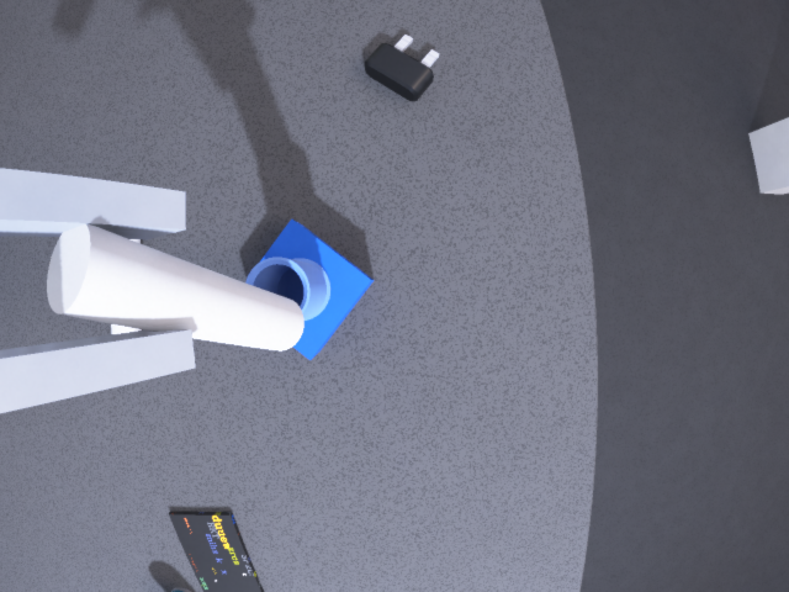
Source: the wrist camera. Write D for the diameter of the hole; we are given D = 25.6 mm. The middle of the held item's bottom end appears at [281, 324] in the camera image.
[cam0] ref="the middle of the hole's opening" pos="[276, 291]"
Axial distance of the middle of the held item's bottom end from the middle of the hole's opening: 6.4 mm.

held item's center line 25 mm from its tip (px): [247, 315]
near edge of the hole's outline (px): [302, 285]
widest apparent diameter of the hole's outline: 55 px
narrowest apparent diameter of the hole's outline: 52 px
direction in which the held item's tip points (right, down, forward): [0.29, 0.19, 0.94]
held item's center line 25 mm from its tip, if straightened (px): [263, 330]
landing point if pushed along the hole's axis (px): [284, 322]
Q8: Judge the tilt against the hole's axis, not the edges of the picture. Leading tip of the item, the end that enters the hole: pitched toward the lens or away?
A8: Toward the lens
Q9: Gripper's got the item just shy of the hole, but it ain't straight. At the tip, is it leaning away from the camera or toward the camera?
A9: Toward
